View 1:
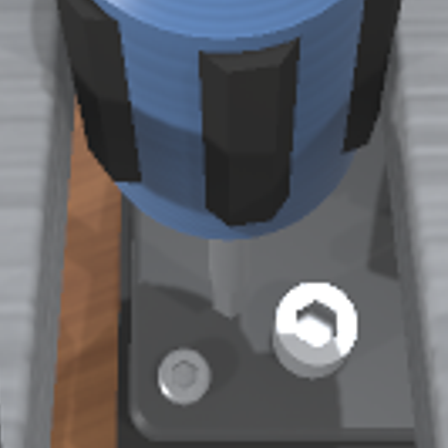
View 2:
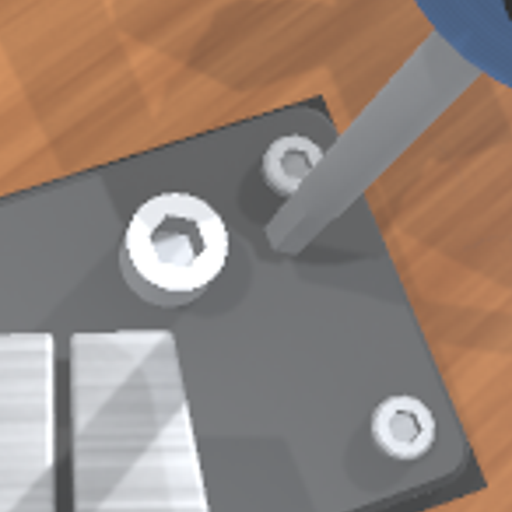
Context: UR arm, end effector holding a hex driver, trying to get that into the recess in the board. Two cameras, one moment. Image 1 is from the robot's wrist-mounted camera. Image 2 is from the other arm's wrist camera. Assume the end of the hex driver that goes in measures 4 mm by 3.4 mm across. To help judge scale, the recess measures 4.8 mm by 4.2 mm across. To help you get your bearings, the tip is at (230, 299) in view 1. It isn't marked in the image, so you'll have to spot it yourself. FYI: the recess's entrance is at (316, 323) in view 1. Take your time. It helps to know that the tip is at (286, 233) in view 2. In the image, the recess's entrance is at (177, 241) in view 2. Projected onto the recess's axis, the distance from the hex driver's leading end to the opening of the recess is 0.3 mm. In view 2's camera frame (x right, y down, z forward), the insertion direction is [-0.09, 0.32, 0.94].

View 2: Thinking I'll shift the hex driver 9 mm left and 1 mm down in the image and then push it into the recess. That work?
No. Swing the hex driver's tail end 4 degrees left, pivoting on its tip. Then make that move, and push it straight in.
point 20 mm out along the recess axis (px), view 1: (339, 268)
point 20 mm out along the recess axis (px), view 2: (220, 166)
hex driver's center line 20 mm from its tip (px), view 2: (362, 152)
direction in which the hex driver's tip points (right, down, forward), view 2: [-0.15, 0.34, 0.93]
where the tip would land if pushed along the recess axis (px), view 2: (285, 234)
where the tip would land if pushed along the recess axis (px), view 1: (230, 299)

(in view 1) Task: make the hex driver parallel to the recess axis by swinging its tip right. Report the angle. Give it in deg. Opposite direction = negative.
-4

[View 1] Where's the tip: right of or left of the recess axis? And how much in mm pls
9 mm left

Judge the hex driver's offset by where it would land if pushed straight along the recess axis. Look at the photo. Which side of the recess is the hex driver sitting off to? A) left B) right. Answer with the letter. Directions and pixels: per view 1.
A
